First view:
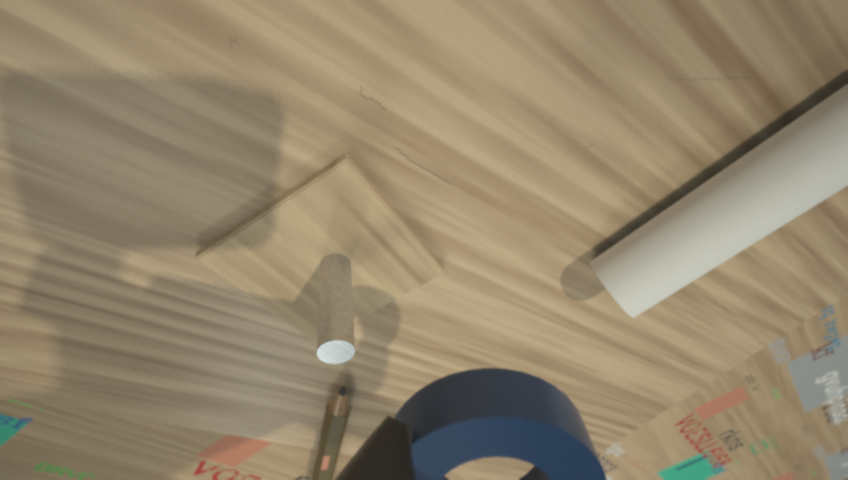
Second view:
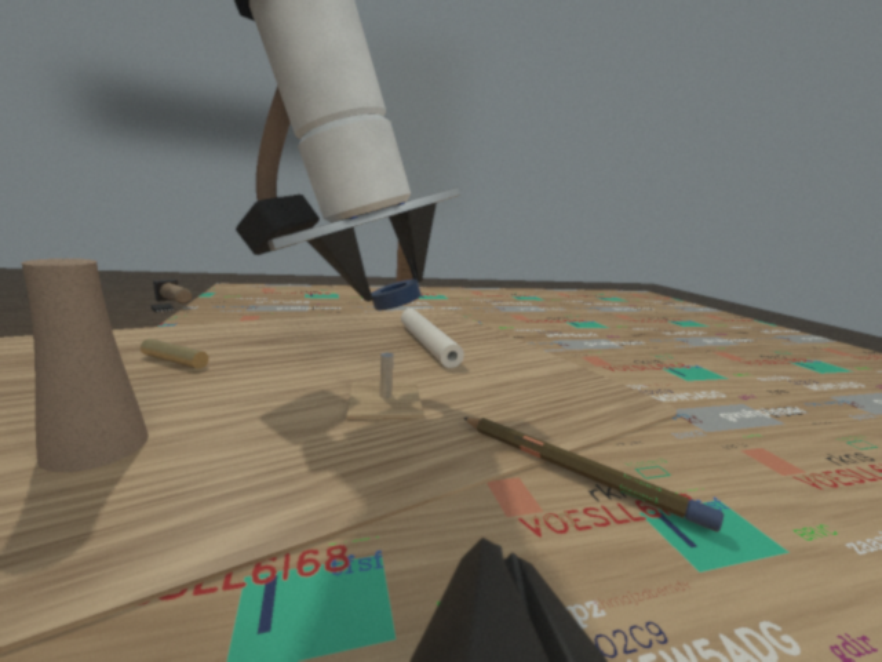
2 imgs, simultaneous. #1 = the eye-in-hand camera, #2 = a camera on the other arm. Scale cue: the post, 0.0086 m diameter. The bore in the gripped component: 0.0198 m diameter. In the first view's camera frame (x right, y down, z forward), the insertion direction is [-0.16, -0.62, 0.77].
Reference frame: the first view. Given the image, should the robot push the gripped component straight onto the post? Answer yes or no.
No. Tilt the gripped component's back end 8° right and 18° away from the camera, pivoting on its leading end. Shift the gripped component 27 mm left and 6 mm away from the camera. Then push it straight on.
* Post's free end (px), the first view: (336, 352)
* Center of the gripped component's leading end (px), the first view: (485, 447)
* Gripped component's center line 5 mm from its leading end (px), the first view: (489, 472)
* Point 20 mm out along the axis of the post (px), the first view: (336, 435)
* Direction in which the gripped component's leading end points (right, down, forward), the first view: [0.00, -0.37, 0.93]
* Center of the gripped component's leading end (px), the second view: (398, 301)
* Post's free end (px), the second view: (387, 354)
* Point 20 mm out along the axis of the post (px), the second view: (388, 326)
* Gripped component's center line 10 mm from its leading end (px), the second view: (393, 288)
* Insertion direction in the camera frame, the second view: [-0.07, 0.96, 0.28]
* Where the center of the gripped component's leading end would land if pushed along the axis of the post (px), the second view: (396, 342)
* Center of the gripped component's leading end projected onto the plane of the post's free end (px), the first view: (451, 316)

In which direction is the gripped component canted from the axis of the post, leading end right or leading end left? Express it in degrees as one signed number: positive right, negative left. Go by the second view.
+19
